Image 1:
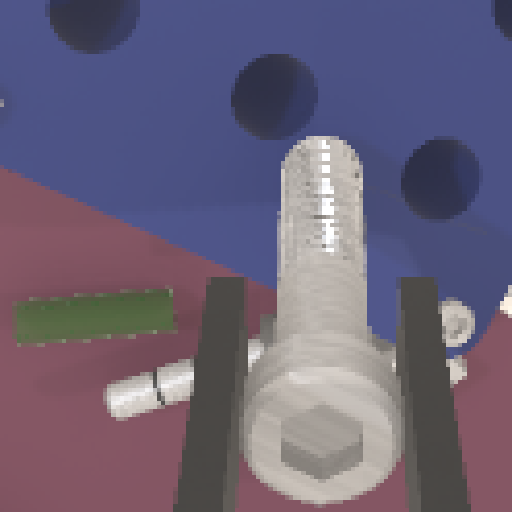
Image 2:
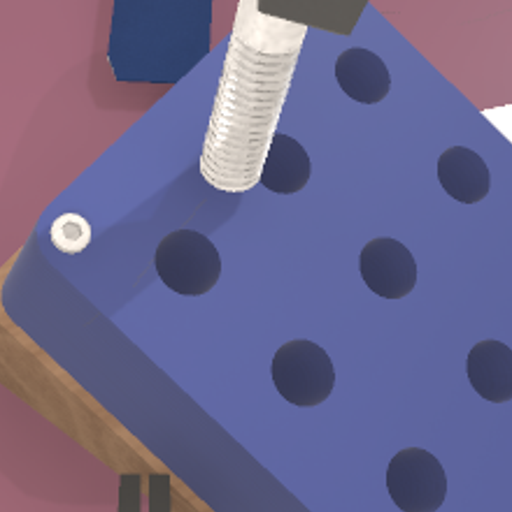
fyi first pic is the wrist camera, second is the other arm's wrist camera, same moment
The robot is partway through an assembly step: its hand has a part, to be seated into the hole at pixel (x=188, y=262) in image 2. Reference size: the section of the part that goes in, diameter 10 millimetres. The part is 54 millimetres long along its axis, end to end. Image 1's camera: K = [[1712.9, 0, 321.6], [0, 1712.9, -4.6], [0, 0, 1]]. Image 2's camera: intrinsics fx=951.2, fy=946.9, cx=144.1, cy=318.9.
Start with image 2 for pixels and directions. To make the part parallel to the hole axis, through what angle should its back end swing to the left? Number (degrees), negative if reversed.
-9

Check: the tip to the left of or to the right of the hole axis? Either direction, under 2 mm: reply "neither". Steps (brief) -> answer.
Tip at (229, 170), hole at (188, 262)
Gap along the axis ≈ 2.0 mm
Pushed straight in, it lands at (224, 175)
Its miss has a component of 38.5 px to the right
Scale that way ≈ 5.95 px/mm
Offset = 38.5 / 5.95 = 6.5 mm
Answer: right

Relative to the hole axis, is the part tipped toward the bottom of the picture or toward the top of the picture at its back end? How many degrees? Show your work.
Tip at (229, 170)
20 mm back along its center line: (256, 73)
If it were straight, that would be at (282, 115)
The difference has a component of 43.0 px toward the top of the picture
At about 6.38 px/mm, that's 43.0 / 6.38 = 6.7 mm
Its back end leans asin(6.7 / 20) = 20° that way, so its tip points toward the bottom of the picture
Answer: up, 20°

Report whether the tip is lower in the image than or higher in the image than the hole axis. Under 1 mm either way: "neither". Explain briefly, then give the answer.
Tip at (229, 170), hole at (188, 262)
Gap along the axis ≈ 2.0 mm
Pushed straight in, it lands at (224, 175)
Its miss has a component of 91.4 px toward the top of the picture
Scale that way ≈ 5.89 px/mm
Offset = 91.4 / 5.89 = 15.5 mm
Answer: higher

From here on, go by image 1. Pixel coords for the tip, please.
(322, 170)

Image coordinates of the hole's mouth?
(441, 179)

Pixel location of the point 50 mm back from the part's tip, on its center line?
(322, 418)

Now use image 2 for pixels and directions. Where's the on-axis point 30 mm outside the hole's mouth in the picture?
(267, 191)

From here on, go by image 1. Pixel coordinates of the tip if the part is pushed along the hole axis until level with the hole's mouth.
(317, 166)

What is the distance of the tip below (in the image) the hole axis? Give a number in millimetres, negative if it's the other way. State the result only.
-3.2

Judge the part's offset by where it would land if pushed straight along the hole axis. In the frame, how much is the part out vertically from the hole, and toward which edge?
3.2 mm, toward the top edge
